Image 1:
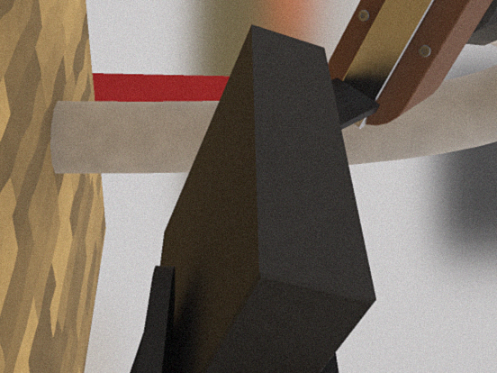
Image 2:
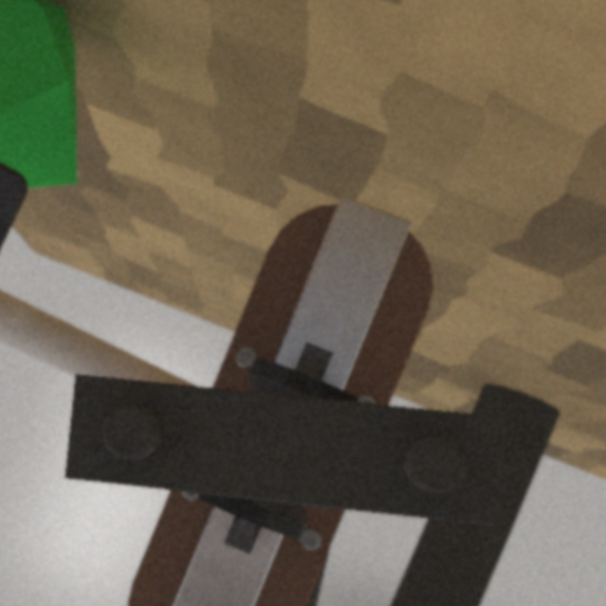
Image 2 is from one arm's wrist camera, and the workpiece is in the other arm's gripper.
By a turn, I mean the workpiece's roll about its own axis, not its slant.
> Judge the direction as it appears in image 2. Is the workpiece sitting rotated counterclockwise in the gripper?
yes
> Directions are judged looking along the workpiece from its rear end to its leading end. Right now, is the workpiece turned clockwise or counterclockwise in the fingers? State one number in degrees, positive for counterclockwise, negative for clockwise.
-16
